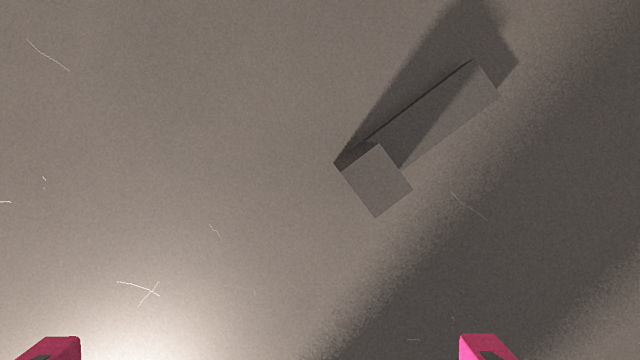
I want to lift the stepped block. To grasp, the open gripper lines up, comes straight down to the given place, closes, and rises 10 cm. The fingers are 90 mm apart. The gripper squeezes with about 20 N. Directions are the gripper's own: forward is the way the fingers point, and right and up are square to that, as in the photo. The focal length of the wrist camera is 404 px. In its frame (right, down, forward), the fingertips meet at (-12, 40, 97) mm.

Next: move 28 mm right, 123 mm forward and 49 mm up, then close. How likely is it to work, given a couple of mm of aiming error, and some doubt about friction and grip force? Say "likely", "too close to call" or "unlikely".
unlikely

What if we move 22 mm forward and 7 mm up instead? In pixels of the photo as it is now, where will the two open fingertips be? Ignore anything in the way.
(123, 287) and (432, 285)
